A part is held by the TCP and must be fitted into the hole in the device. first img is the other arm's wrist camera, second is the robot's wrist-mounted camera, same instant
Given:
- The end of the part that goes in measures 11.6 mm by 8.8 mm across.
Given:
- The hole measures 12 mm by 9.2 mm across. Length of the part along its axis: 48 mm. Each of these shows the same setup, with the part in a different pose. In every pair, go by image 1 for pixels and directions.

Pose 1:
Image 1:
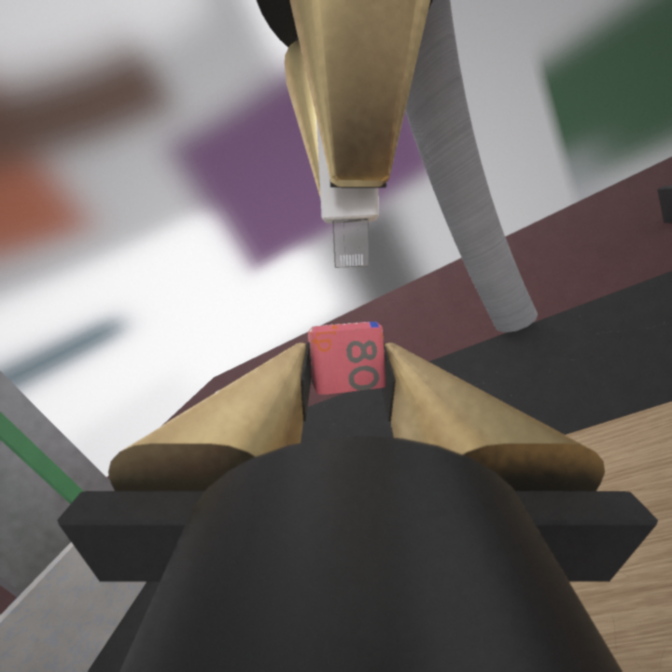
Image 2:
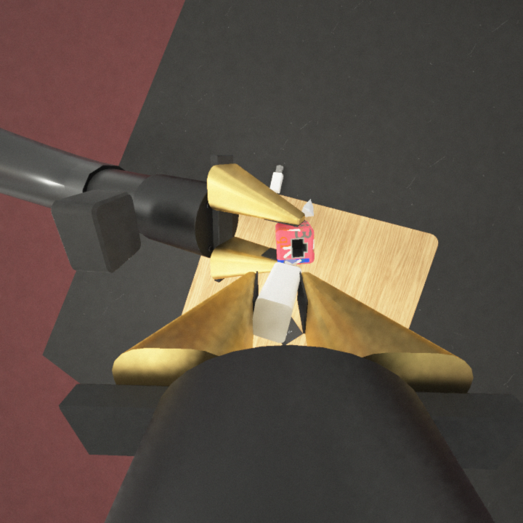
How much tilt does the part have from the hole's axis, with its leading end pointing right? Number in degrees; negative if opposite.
-2.1
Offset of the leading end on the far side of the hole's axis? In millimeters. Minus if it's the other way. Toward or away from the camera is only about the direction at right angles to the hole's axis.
-6
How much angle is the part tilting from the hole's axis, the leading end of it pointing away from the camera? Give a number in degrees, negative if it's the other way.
12.3
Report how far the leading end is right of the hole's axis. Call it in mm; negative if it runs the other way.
5
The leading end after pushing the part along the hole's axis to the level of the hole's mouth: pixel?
(356, 323)

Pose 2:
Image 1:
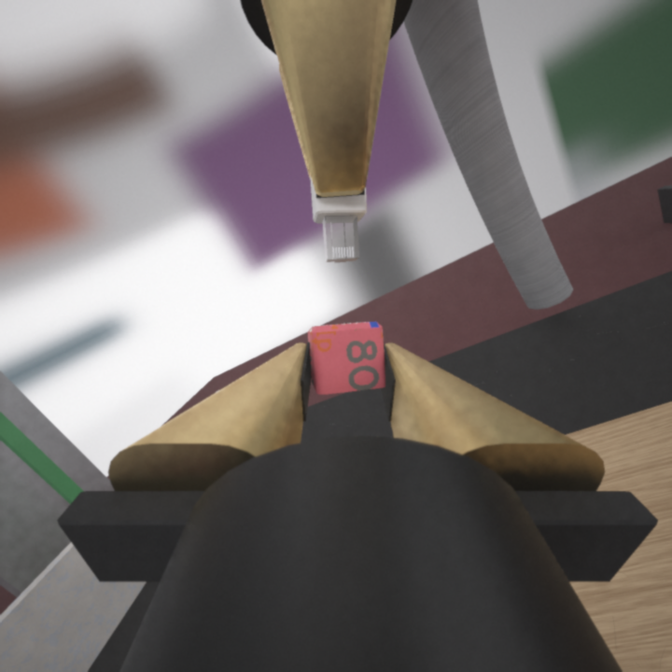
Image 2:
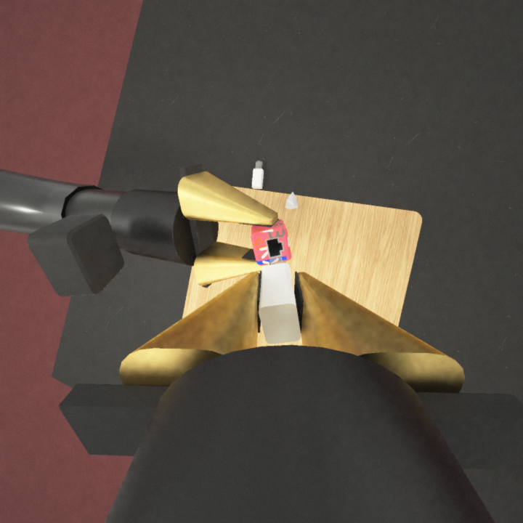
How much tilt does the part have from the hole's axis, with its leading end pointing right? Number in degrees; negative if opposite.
-0.7
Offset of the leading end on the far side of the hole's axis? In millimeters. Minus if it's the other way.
0
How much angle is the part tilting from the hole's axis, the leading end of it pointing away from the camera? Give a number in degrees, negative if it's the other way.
3.1
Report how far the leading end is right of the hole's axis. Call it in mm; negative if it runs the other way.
2
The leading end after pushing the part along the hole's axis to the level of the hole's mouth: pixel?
(346, 323)

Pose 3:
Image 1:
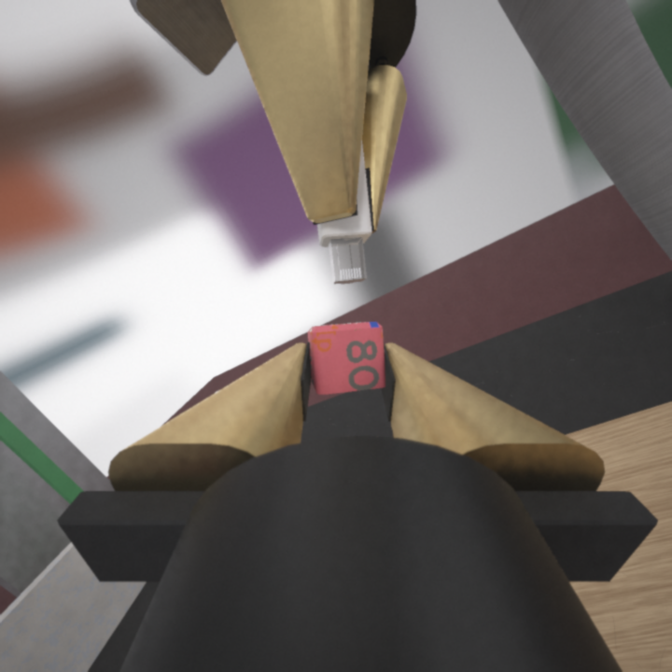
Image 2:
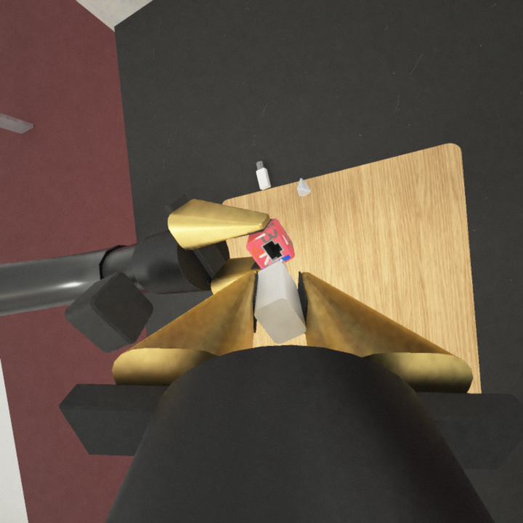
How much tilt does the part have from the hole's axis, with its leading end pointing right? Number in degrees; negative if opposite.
2.1
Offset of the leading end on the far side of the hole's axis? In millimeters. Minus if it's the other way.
1
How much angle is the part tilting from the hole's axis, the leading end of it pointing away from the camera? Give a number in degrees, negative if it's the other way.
-1.1
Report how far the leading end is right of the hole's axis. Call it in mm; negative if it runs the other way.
4
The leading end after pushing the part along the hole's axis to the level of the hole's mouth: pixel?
(352, 323)
